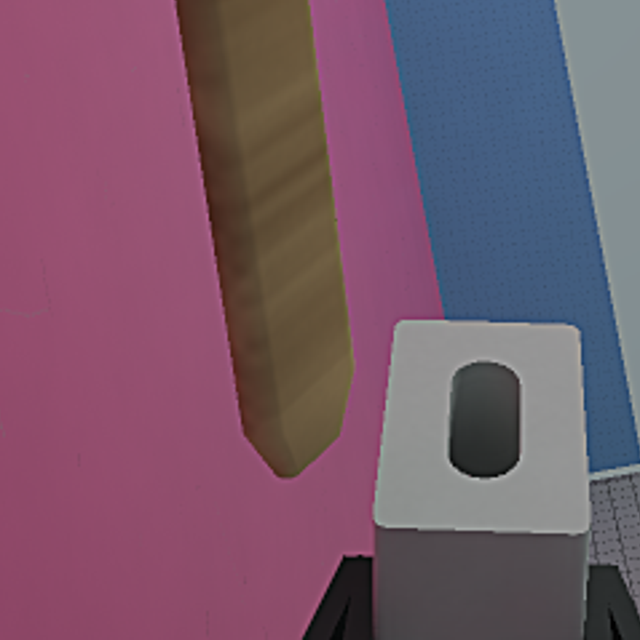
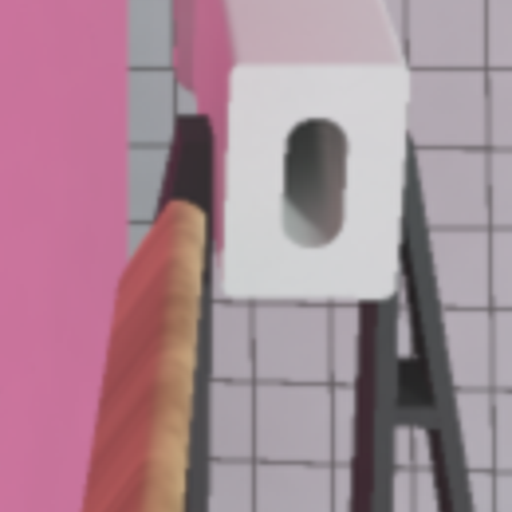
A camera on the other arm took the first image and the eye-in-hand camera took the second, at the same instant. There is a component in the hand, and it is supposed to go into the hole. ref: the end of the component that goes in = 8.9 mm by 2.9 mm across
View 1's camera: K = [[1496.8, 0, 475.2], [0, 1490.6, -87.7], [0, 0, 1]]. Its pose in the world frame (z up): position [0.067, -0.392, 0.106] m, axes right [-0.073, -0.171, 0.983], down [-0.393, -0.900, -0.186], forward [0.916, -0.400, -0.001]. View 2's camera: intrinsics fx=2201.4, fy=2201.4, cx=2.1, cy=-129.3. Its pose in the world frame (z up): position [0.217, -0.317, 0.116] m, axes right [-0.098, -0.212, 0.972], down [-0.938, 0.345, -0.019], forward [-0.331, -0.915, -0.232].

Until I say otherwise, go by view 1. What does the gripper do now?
Tilt the component's rear end 5° to the right and 4° nearer to the camera, pivoting on its leading end. Turn it 32° anticlockwise, as seen from its rear end. Shift the component 11 mm to the right and 3 mm further from the camera. Then guide it straight in.
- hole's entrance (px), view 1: [484, 416]
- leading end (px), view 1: [307, 451]
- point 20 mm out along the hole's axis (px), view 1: [492, 146]
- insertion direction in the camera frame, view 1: [-0.02, 0.92, 0.39]
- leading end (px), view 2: [164, 230]
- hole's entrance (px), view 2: [314, 183]
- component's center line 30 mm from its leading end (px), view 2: [138, 444]
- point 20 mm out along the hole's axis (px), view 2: [349, 331]
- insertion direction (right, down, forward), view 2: [0.02, -0.33, 0.94]
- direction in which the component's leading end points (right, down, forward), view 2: [0.12, -0.27, 0.96]
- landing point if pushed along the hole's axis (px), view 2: [164, 228]
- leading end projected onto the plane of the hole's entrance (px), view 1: [308, 454]
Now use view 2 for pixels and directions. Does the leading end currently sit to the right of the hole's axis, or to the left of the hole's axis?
left
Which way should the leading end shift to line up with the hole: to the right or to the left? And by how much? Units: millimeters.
right, 11 mm
